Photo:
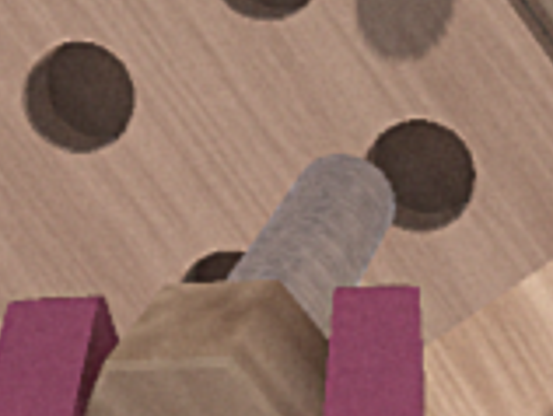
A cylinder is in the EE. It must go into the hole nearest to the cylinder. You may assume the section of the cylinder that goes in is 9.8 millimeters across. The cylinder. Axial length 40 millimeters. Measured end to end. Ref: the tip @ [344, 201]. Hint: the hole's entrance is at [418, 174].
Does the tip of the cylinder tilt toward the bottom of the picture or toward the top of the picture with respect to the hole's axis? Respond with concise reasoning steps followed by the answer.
Tip at [344, 201]
30 mm back along its center line: [232, 384]
If it were straight, that would be at [250, 322]
The difference has a component of 64.0 px toward the bottom of the picture
At about 12.89 px/mm, that's 64.0 / 12.89 = 5.0 mm
Its back end leans asin(5.0 / 30) = 10° that way, so its tip points toward the top of the picture
=> Up

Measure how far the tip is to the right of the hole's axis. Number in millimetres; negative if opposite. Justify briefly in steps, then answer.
Tip at [344, 201], hole at [418, 174]
Gap along the axis ≈ 10.0 mm
Pushed straight in, it lands at [367, 171]
Its miss has a component of 51.6 px to the left
Scale that way ≈ 9.85 px/mm
Offset = 51.6 / 9.85 = 5.2 mm
=> -5.2

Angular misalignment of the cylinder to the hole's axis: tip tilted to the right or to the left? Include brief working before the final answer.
Tip at [344, 201]
30 mm back along its center line: [232, 384]
If it were straight, that would be at [250, 322]
The difference has a component of 20.7 px to the left
At about 13.11 px/mm, that's 20.7 / 13.11 = 1.6 mm
Its back end leans asin(1.6 / 30) = 3° that way, so its tip points to the right
=> Right
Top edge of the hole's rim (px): [418, 119]
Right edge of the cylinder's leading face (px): [394, 203]
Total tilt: 10 degrees
